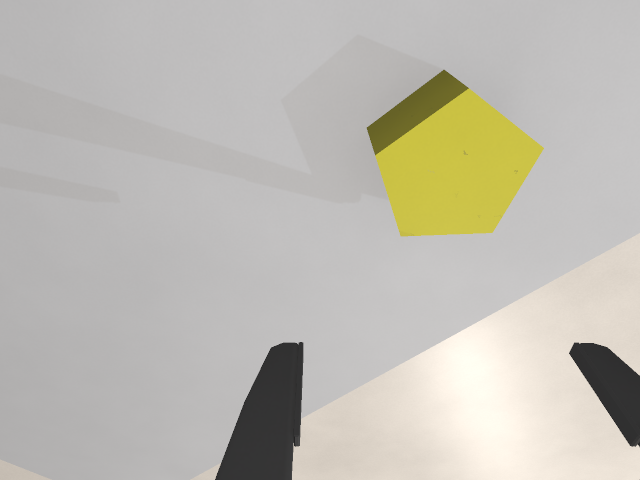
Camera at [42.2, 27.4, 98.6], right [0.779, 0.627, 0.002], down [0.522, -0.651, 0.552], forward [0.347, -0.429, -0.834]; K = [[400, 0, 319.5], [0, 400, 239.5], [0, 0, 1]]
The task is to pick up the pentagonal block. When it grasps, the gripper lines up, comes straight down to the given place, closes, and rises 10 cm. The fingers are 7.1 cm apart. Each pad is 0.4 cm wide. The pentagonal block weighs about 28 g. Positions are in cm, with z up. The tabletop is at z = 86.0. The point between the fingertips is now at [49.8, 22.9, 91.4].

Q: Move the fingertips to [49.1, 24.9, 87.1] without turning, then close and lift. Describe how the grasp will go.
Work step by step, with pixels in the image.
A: Open fingertips: [328, 204] and [544, 204]
Their height above the table: 1.1 cm
Way in: clear.
The fingers overlap it by 1.3 cm from their tips.
Width at the pads: 3.1 cm
Once gripped, the pads press on it about 20° from head-on.
Weight: about 28 g
Center of mass: [444, 160], 1.6 cm horizontally from the middle of where it's gripped
The pads can hold that.
Answer: It's held firmly, and lifts cleanly.
